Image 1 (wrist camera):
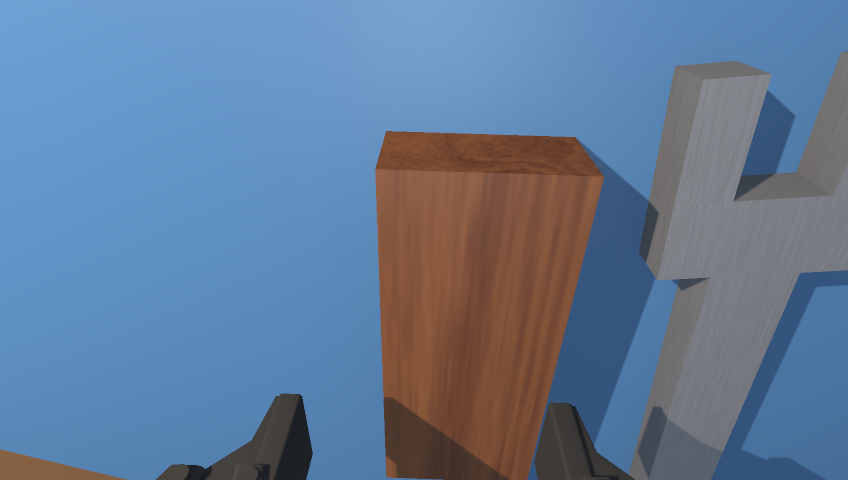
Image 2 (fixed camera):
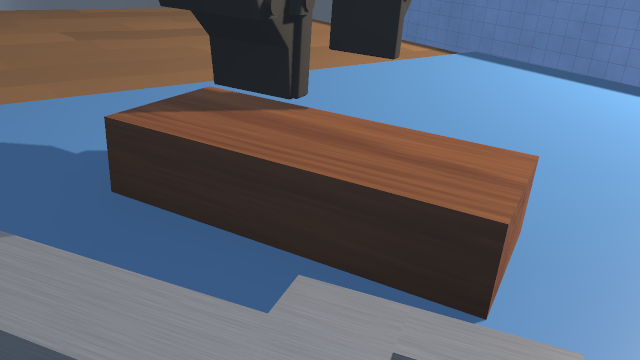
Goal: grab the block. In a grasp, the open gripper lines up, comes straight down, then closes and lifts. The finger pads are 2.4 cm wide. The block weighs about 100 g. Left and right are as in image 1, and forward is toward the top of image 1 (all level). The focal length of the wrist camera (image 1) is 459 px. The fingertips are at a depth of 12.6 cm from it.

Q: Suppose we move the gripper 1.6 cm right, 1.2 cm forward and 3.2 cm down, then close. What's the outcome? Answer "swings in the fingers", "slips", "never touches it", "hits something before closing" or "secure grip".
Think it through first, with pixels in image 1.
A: Open fingertips: (375, 316) and (575, 322)
Their height above the table: 1.2 cm
Way in: clear.
The fingers overlap it by 1.4 cm from their tips.
Width at the pads: 5.2 cm
Once gripped, the pads press on it head-on.
Weight: about 100 g
Center of mass: (466, 332), 0.5 cm horizontally from the middle of where it's gripped
The pads can hold that.
Answer: secure grip

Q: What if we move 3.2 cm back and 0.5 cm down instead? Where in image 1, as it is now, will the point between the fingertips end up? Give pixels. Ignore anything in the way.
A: (424, 476)

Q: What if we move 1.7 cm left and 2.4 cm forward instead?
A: (354, 366)
